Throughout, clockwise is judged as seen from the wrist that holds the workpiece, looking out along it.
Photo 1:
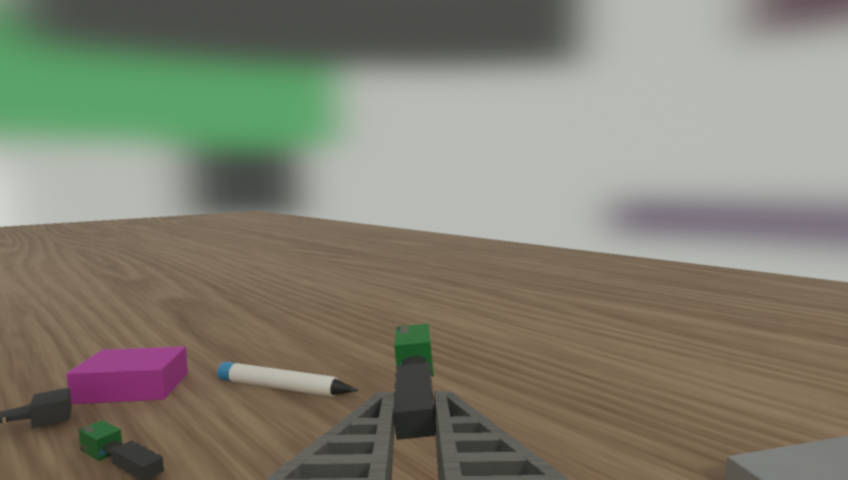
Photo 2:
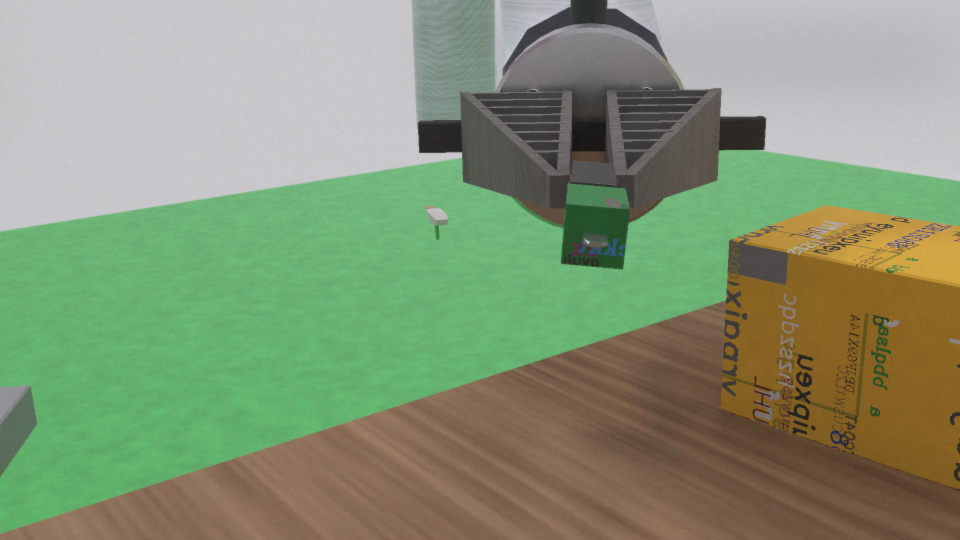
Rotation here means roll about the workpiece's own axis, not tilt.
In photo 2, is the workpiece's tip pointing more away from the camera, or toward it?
toward
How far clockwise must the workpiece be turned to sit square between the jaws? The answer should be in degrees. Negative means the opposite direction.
5
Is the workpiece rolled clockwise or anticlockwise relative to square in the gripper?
anticlockwise
